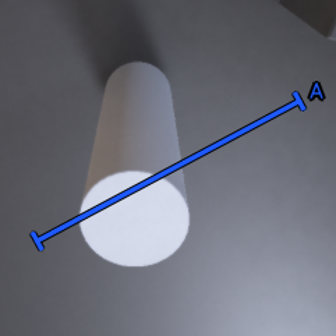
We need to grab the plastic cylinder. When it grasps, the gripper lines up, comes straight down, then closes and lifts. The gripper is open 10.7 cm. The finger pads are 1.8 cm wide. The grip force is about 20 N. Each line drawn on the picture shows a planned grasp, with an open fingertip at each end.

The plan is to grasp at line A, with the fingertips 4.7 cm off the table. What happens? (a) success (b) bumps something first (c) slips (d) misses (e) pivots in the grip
a
